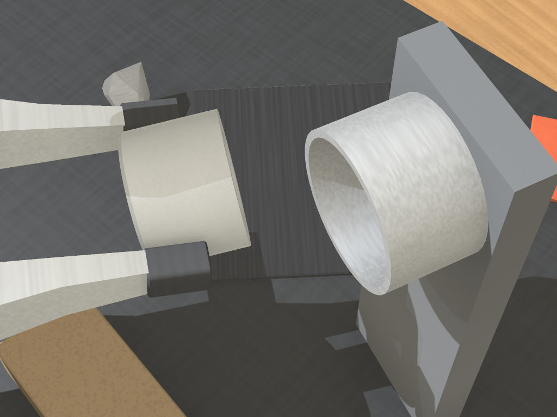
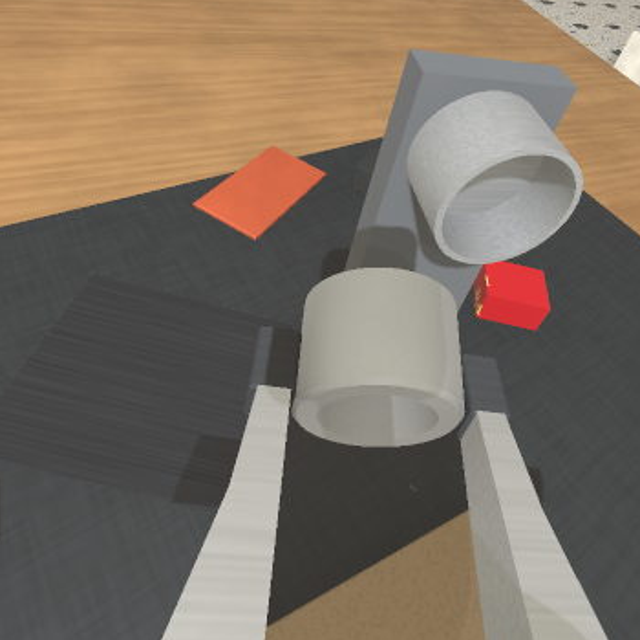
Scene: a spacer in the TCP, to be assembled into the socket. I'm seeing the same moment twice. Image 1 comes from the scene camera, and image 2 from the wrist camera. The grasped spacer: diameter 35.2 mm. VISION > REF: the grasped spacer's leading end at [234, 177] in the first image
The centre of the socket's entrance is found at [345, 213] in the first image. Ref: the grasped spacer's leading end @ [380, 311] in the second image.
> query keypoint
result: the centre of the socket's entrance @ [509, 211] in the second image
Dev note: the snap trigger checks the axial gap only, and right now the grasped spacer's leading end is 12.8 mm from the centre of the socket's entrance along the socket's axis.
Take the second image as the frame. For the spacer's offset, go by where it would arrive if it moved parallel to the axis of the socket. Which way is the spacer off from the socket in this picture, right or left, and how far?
Left, 38.0 mm
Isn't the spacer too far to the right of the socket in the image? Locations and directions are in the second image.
No
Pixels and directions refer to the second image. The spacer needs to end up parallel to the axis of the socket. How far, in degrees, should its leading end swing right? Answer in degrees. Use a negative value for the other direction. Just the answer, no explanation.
-16
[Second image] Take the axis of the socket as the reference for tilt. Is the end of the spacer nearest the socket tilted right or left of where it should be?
right
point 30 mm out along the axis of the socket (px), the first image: [221, 265]
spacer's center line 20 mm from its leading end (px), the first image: [156, 196]
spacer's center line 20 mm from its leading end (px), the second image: [378, 395]
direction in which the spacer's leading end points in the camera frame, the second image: [0.00, -0.75, 0.67]
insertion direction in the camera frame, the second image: [-0.27, -0.68, 0.68]
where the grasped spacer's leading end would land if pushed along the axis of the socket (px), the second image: [367, 269]
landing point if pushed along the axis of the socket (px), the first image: [279, 159]
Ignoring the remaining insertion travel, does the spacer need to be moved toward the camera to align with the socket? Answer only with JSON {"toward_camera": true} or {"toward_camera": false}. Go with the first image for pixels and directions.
{"toward_camera": true}
